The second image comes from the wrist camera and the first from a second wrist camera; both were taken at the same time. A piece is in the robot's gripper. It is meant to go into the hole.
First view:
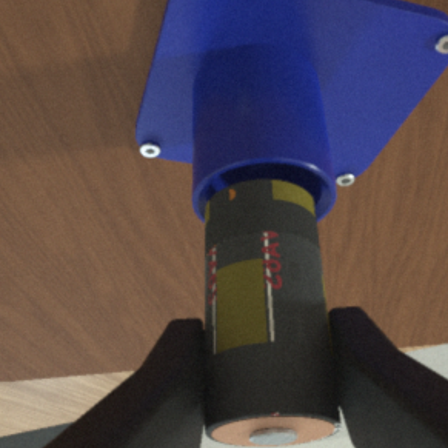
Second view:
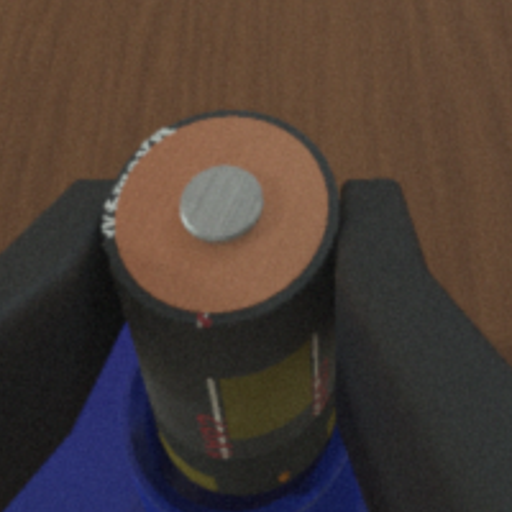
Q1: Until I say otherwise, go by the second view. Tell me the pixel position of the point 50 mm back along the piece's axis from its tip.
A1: (222, 206)

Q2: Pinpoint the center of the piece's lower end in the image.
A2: (248, 392)

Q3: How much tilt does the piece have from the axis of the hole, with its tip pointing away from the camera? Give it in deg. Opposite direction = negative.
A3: 0

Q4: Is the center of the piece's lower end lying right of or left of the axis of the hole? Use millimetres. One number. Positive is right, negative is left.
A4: 1.1

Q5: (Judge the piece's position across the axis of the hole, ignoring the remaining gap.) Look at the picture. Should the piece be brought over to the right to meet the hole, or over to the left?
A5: left

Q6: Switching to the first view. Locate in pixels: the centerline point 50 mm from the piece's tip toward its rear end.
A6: (273, 432)

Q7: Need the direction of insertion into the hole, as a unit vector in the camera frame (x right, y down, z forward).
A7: [-0.05, -0.81, 0.59]

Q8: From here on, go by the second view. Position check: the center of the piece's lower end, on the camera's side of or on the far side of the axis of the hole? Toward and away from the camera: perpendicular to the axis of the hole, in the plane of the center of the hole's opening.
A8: Camera's side

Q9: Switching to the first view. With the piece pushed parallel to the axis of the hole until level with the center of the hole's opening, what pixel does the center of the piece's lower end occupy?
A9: (259, 202)

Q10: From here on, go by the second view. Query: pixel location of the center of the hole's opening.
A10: (241, 395)

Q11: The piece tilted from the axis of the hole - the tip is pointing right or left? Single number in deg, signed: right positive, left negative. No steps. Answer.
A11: -1

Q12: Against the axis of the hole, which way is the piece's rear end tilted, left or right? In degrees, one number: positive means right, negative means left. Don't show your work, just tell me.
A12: 1

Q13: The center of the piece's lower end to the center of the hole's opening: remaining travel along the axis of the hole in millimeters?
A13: 2.0 mm

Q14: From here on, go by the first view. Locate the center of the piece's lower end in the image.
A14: (259, 209)

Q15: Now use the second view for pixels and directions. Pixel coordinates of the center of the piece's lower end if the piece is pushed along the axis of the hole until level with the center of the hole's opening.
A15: (249, 398)

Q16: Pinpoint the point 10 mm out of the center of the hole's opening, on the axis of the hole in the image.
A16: (235, 366)

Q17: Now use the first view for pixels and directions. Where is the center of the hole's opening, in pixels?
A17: (264, 203)

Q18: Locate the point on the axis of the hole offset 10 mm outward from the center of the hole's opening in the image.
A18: (267, 239)
